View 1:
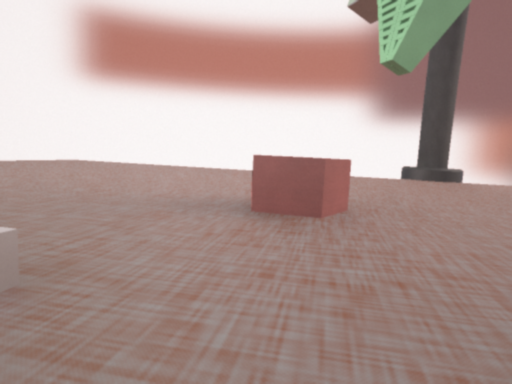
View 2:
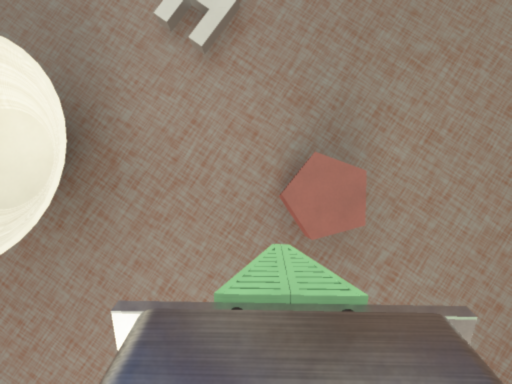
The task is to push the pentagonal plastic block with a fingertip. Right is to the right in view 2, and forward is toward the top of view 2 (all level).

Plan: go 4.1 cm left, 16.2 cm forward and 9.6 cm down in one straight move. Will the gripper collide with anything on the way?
Yes.
